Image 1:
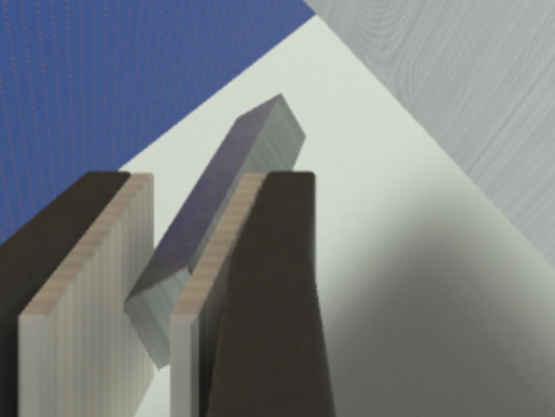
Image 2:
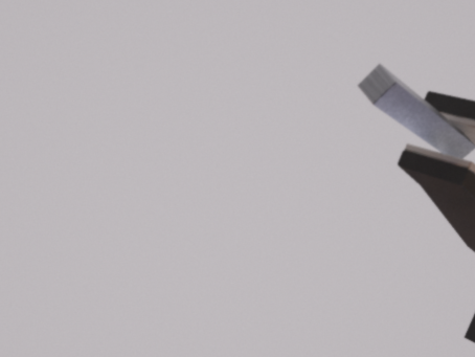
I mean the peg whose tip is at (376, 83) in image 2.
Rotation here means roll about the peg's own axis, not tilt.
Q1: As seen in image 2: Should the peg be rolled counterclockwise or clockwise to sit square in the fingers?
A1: Counterclockwise
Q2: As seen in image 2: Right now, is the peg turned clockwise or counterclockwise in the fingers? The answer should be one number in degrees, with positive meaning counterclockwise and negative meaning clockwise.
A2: -30
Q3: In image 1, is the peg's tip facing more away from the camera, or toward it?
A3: Away
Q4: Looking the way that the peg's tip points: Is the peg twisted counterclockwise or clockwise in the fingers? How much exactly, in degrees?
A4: 30° counterclockwise
